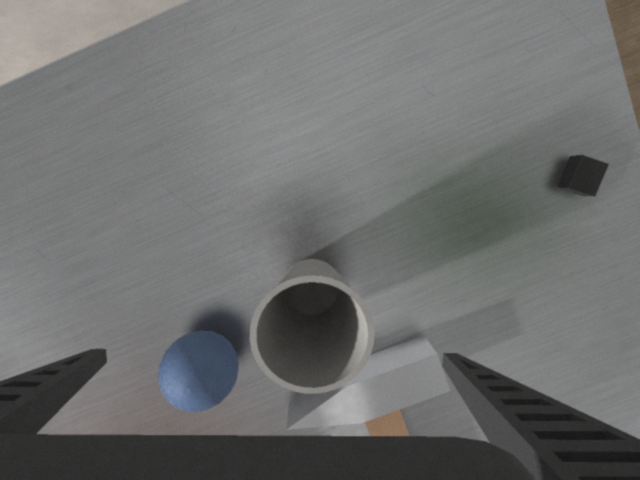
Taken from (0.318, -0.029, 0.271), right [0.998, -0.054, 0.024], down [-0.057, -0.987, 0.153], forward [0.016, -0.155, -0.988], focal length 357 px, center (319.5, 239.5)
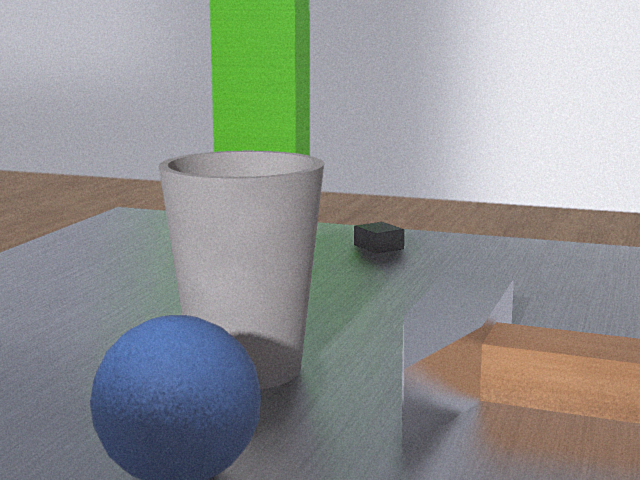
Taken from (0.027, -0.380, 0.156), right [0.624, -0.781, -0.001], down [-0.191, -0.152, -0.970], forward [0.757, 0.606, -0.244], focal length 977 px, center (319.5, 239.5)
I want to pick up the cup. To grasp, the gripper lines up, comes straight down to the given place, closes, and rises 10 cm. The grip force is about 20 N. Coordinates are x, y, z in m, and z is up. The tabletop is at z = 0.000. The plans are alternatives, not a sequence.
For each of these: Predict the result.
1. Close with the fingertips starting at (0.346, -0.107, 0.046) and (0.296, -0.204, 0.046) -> A finger hits the cup on the way in.
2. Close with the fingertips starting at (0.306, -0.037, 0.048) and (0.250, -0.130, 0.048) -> The fingers miss it, and close on air.
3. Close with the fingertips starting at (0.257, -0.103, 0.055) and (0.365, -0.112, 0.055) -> It's held firmly, and lifts cleanly.
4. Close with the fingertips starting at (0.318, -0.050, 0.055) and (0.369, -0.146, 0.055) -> It slips out as the fingers close.
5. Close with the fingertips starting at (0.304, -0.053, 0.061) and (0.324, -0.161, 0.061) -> It's held firmly, and lifts cleanly.
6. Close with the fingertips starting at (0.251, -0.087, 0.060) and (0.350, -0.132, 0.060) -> It's held firmly, and lifts cleanly.
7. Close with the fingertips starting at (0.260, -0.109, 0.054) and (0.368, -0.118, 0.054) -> It's held firmly, and lifts cleanly.
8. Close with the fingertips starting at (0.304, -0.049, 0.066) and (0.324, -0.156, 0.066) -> It's held firmly, and lifts cleanly.
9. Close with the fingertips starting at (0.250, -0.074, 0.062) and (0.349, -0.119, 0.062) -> It's held firmly, and lifts cleanly.
